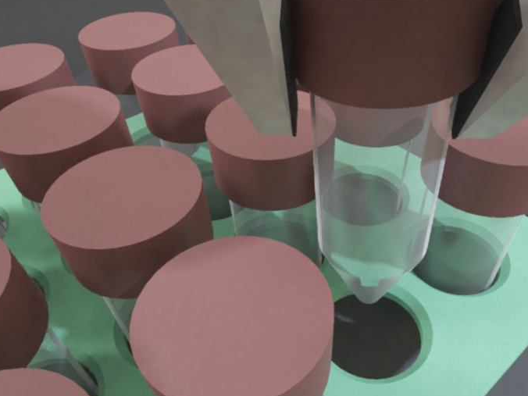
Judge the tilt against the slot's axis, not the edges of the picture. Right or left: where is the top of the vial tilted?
left
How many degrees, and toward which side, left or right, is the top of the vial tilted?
3 degrees, left
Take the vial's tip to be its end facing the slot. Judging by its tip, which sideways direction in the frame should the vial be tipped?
Left
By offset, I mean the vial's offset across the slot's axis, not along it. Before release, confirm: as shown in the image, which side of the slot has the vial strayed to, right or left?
Left
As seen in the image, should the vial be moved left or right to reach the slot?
Right
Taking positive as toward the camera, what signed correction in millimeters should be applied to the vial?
+7.9 mm
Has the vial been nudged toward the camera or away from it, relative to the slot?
Away from it
